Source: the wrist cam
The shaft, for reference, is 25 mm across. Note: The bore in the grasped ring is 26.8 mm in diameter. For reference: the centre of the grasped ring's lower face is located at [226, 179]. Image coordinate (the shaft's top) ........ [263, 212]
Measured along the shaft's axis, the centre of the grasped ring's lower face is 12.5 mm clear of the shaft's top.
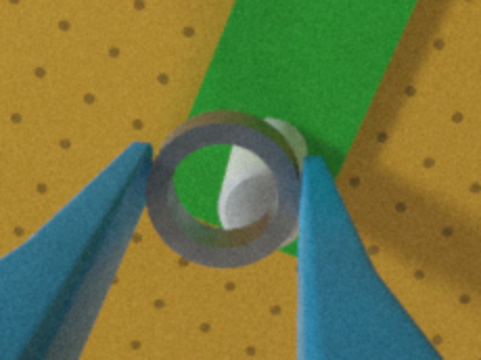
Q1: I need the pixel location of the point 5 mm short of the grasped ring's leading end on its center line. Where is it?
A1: [224, 188]
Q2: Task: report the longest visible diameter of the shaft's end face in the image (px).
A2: 76 px
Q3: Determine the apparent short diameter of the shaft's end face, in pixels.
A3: 71 px
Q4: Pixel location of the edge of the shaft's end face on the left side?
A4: [225, 205]
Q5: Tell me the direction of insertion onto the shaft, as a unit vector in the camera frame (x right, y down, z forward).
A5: [0.02, -0.18, 0.98]
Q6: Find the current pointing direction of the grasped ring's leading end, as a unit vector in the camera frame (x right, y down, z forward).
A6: [0.00, -0.18, 0.98]
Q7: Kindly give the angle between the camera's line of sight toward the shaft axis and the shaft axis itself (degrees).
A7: 26°
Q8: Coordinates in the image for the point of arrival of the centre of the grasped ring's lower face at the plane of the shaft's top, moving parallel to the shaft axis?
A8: [231, 160]
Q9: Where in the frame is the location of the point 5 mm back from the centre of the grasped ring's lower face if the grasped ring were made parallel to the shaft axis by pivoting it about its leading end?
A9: [224, 188]
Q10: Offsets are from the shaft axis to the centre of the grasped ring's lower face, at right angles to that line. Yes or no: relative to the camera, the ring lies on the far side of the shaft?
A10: No
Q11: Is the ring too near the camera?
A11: Yes
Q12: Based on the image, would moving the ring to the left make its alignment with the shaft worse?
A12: Yes
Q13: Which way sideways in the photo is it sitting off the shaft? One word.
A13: left
